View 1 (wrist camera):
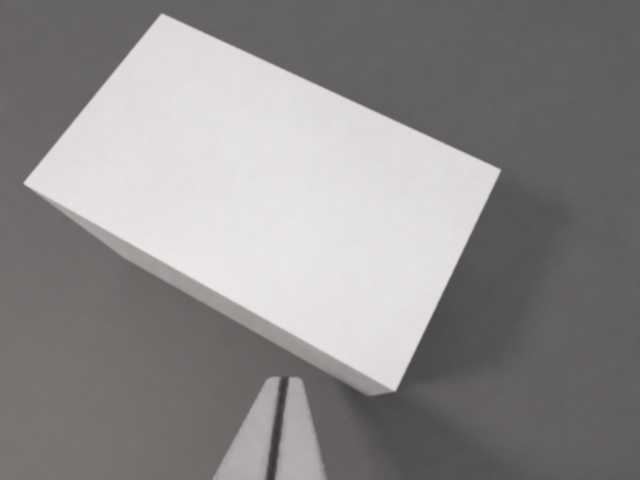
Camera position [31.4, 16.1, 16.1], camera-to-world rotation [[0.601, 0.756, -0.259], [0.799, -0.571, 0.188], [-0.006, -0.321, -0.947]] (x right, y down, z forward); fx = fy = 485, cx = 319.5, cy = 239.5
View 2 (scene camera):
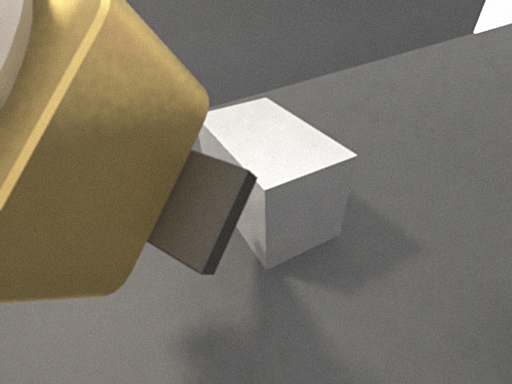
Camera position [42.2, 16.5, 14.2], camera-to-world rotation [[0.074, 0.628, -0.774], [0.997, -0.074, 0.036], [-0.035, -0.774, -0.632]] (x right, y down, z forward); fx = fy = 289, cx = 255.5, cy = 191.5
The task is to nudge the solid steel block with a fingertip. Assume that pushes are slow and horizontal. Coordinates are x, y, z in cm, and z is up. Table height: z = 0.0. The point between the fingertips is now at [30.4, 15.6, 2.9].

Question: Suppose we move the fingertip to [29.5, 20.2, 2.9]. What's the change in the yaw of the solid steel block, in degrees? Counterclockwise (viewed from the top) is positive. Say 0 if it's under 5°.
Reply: 34
